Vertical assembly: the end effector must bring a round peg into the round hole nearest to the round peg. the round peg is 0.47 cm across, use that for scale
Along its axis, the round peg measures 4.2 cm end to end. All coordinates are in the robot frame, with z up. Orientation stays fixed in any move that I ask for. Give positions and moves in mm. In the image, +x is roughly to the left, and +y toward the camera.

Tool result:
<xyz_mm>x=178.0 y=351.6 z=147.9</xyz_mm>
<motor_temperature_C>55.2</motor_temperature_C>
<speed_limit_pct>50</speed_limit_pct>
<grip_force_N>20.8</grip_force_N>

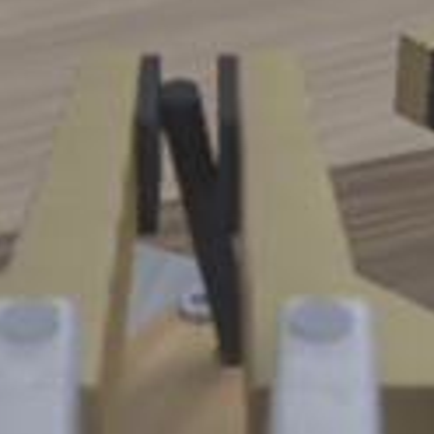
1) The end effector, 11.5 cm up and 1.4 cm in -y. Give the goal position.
x=178.0 y=337.6 z=262.9
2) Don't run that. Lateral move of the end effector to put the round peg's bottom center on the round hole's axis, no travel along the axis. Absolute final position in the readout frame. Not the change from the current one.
x=178.6 y=350.4 z=147.9
